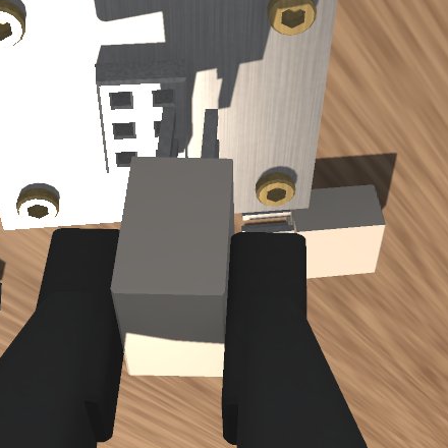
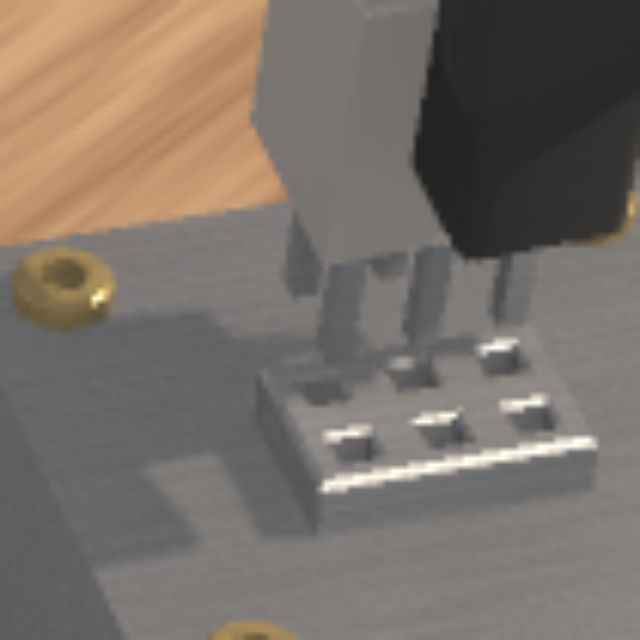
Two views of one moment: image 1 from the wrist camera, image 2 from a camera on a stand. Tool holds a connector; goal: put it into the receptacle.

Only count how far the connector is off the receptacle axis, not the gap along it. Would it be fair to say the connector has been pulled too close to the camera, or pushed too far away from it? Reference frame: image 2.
pushed

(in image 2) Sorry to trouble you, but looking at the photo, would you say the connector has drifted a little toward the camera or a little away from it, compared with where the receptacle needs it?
away

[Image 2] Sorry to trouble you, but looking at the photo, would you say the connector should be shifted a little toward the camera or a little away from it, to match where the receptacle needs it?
toward

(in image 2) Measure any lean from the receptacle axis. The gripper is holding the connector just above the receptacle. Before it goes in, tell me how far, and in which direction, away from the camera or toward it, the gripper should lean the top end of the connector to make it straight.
8 degrees, away from the camera

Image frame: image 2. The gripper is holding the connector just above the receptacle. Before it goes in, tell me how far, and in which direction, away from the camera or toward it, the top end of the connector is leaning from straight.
8 degrees, toward the camera

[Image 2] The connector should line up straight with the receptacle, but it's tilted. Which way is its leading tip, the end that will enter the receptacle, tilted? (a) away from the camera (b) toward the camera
a

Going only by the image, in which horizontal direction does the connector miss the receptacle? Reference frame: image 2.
Leftward

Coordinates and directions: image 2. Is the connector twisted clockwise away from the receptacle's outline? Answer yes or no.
No

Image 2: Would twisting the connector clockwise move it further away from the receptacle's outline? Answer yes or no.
No

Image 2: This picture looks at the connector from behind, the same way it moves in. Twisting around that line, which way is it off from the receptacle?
Counterclockwise.

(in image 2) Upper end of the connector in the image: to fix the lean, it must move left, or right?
left

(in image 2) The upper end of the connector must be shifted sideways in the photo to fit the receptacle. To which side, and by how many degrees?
Left, 4°
